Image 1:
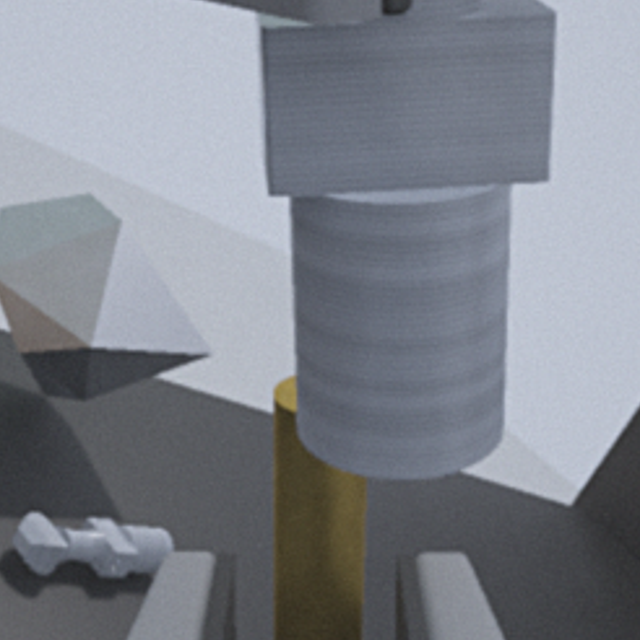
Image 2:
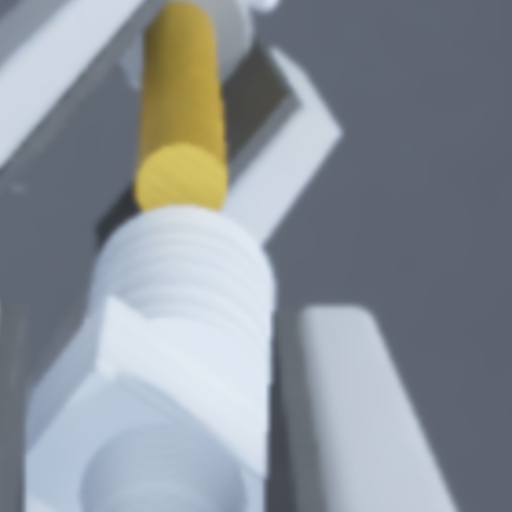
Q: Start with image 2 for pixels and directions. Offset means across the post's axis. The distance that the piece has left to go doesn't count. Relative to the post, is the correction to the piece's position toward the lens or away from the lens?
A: Toward the lens
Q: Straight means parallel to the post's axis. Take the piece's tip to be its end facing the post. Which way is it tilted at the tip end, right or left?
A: right
